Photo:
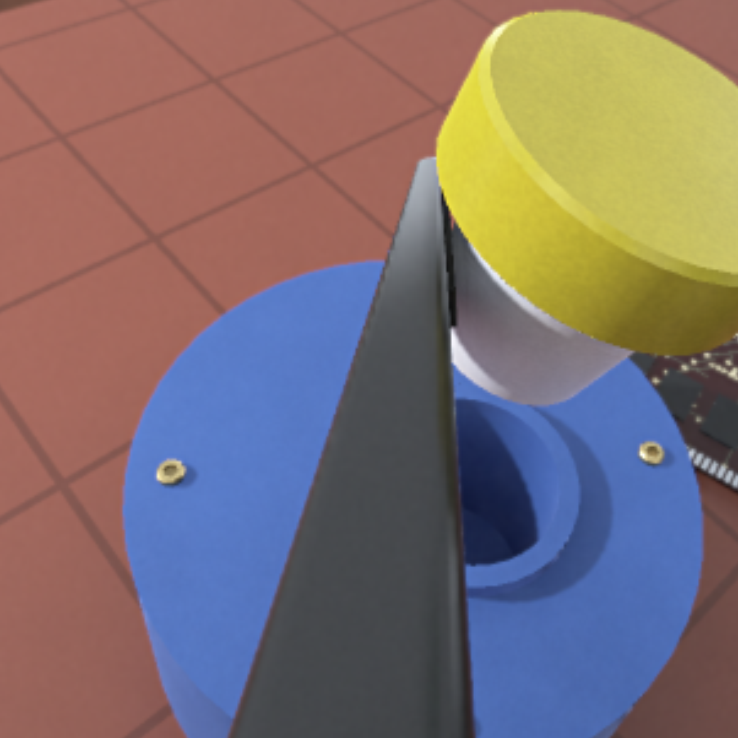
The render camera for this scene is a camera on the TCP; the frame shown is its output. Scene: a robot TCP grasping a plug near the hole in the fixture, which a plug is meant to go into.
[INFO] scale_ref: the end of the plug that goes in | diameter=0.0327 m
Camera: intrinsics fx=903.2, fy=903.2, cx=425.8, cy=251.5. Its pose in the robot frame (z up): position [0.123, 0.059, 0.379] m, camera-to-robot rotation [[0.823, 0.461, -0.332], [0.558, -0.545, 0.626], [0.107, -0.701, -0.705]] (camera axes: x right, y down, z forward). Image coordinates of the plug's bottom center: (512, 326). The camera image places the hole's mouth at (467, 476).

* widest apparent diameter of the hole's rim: 189 px
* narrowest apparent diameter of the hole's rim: 163 px
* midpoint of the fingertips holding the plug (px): (599, 162)
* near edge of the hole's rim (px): (444, 560)
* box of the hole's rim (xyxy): [373, 398, 559, 565]
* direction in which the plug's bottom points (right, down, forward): [-0.36, 0.63, 0.68]
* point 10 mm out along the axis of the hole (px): (475, 444)
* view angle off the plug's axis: 46 degrees
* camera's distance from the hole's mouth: 16.5 cm
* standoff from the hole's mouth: 38 mm
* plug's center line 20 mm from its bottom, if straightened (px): (538, 230)
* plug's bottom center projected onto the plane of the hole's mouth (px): (475, 464)
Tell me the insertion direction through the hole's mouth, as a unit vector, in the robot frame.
[0.00, 0.00, -1.00]
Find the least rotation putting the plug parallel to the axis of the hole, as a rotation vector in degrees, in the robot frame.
[7, -14, 0]
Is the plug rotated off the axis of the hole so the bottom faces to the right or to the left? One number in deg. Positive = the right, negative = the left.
-15
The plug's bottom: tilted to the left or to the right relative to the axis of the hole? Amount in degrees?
15 degrees left
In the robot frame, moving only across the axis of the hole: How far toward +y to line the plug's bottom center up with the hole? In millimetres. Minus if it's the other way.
-3
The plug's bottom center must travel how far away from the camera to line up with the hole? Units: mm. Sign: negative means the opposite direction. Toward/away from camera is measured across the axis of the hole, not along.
-3
